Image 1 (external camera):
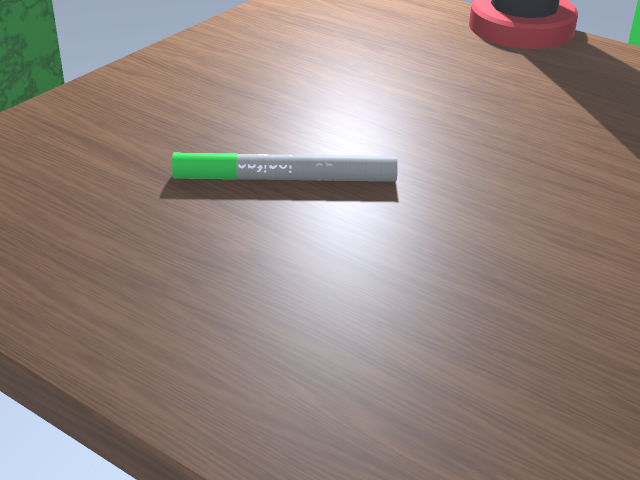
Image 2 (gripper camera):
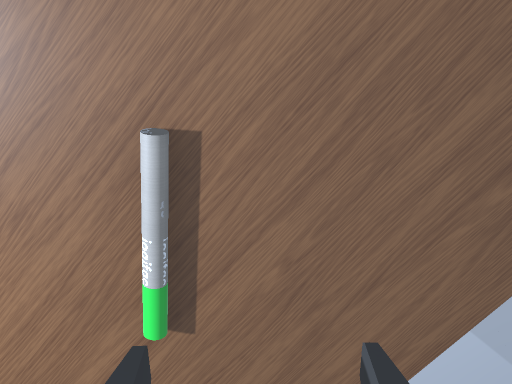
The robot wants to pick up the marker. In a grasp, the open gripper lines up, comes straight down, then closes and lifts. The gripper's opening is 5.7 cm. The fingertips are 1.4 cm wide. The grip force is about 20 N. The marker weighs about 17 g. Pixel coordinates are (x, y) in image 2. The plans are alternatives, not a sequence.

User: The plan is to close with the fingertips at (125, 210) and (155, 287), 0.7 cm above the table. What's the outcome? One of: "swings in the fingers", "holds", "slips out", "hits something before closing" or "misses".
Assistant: hits something before closing

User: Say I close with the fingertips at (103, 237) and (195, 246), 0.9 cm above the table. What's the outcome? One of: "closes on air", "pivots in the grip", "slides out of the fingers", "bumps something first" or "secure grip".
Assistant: secure grip

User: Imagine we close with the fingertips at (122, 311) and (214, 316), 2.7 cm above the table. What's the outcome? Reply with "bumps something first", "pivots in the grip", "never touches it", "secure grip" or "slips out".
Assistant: never touches it

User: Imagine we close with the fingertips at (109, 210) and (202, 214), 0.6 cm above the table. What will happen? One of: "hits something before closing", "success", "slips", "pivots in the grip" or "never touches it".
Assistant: success

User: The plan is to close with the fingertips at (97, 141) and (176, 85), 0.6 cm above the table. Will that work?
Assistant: No.

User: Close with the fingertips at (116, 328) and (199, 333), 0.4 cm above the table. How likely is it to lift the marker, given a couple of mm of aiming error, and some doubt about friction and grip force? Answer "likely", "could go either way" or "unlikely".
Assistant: likely
